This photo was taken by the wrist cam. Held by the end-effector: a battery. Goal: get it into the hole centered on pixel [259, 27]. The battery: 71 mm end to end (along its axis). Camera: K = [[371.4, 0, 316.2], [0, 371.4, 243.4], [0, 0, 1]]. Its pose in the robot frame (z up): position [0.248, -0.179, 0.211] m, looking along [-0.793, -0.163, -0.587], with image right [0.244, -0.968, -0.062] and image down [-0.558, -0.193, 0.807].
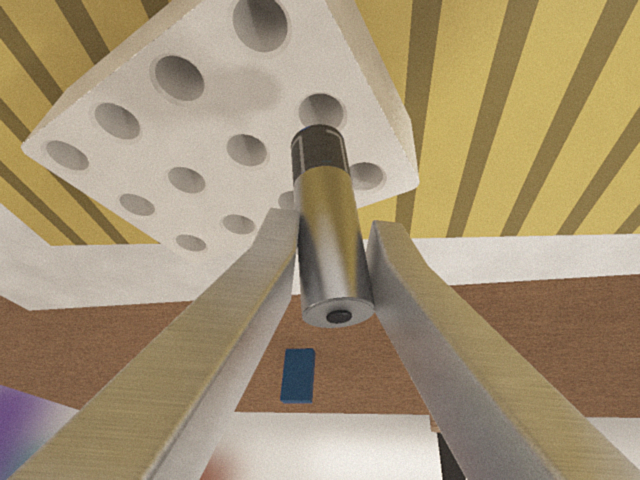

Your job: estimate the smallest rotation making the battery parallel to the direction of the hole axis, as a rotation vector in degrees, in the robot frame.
[-9, 0, 0]

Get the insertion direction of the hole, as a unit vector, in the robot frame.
[0.00, 0.00, -1.00]

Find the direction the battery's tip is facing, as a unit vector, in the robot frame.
[0.00, 0.15, -0.99]

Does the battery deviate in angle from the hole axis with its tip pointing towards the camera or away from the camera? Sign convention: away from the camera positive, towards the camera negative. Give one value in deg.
0

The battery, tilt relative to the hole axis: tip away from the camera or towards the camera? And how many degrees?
0°

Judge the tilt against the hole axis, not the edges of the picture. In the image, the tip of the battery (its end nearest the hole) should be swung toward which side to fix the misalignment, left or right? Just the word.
right

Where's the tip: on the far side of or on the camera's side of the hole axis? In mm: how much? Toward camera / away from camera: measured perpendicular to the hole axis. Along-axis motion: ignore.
18 mm to the far side

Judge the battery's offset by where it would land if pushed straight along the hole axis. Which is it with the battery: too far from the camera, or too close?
Too far from the camera, 18 mm.
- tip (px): (317, 145)
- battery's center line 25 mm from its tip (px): (323, 194)
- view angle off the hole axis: 26°
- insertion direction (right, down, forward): [0.06, -0.81, 0.59]
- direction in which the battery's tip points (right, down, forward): [-0.08, -0.83, 0.55]
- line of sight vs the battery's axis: 42°
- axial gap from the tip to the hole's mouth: 41 mm
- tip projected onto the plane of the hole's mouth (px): (323, 86)
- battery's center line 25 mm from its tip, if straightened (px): (313, 192)
